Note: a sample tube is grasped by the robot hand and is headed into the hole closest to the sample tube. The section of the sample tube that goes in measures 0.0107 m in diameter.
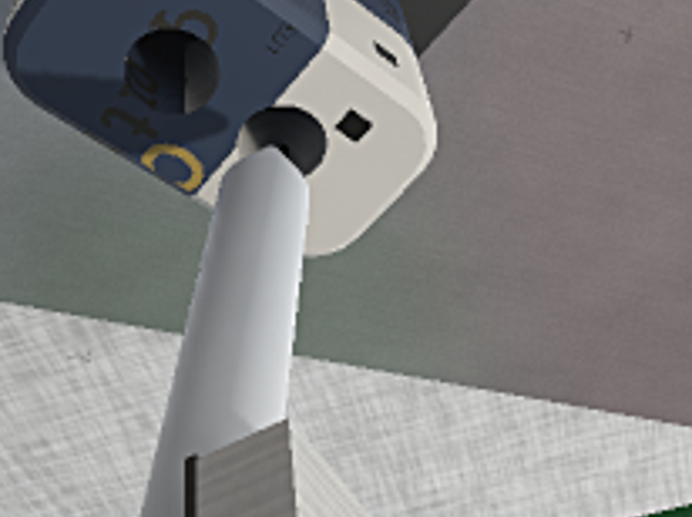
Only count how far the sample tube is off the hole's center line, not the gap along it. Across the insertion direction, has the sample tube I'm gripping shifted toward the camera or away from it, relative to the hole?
It has shifted toward the camera.
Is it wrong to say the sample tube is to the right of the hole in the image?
Yes
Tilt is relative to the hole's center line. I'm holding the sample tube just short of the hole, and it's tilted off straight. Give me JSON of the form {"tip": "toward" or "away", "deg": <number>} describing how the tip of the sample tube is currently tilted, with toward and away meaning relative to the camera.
{"tip": "away", "deg": 4}
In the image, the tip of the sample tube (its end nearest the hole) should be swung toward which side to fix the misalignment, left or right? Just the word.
left
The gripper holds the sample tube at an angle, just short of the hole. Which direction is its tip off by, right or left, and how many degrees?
Right, 7 degrees
